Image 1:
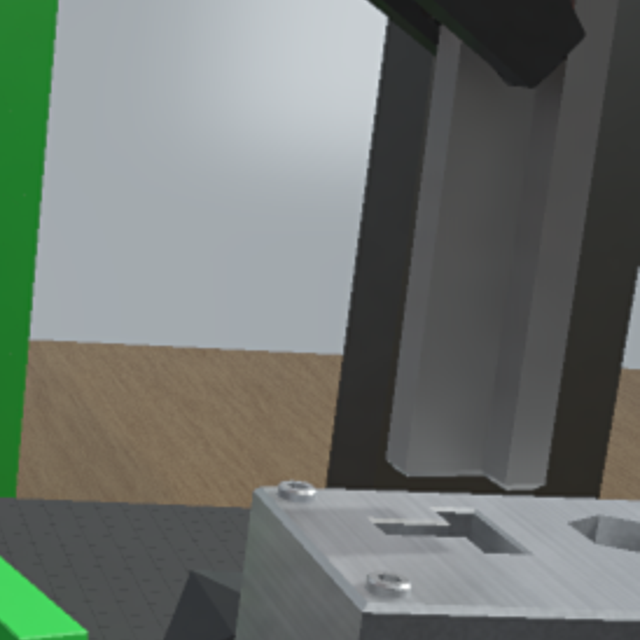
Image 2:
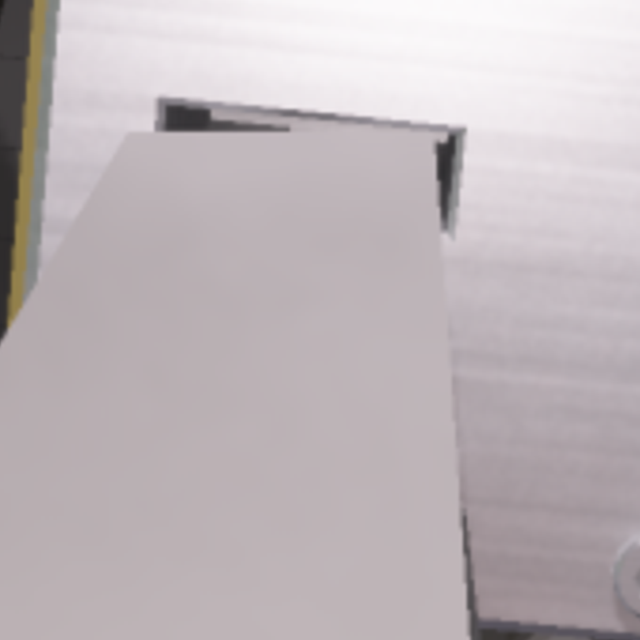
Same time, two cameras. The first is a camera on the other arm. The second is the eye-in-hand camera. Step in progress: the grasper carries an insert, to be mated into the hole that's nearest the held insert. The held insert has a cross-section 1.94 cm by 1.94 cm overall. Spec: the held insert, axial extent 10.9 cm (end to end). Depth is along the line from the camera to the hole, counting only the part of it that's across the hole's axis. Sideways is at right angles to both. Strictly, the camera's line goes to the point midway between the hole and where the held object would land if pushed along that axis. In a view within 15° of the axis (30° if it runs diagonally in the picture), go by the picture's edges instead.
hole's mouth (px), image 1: (440, 528)
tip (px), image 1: (452, 471)
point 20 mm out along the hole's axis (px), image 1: (459, 406)
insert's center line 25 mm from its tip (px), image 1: (473, 316)
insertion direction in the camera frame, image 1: [-0.06, 0.97, 0.22]
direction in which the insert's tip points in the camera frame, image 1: [-0.04, 0.97, 0.24]
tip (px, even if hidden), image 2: (283, 277)
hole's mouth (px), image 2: (297, 263)
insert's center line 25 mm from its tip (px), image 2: (264, 372)
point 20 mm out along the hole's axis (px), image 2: (280, 323)
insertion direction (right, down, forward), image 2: [0.00, -0.16, 0.99]
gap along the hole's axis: 9 mm
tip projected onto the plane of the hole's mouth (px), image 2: (291, 252)
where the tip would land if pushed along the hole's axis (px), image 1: (443, 527)
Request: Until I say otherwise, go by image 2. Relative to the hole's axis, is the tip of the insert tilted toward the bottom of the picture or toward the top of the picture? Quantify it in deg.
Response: 1.3° up
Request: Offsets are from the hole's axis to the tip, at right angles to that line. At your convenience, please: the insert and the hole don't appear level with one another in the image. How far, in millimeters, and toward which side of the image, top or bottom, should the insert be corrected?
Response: Toward the bottom, 1 mm
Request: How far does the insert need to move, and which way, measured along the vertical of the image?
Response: 1 mm toward the bottom
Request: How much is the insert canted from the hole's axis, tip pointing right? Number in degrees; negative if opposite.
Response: -0.9
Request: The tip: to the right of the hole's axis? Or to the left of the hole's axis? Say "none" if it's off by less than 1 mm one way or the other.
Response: none
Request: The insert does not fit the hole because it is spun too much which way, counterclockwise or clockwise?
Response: counterclockwise
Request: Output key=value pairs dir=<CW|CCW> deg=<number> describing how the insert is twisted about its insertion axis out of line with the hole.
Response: dir=CCW deg=5.8
